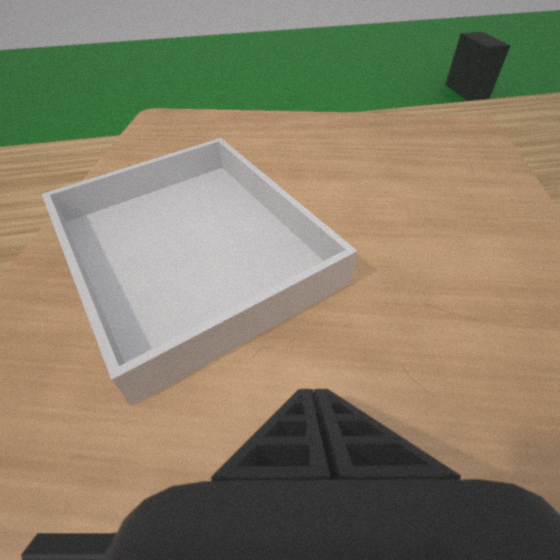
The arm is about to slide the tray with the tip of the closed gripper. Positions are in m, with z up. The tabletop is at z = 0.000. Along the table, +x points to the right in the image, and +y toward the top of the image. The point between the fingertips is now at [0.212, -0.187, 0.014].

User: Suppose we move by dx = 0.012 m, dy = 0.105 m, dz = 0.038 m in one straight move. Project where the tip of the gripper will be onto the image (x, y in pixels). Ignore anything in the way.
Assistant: [328, 167]

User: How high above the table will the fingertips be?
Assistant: 0.052 m

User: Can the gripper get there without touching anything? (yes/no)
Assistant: yes

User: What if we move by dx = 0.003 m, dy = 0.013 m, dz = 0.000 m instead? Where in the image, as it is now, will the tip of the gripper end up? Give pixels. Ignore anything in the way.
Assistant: [317, 374]

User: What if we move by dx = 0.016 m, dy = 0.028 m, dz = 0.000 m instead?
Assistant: [345, 341]

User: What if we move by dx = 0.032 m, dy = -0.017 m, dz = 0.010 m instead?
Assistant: [414, 442]

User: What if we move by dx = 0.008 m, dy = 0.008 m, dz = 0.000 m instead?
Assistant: [331, 385]
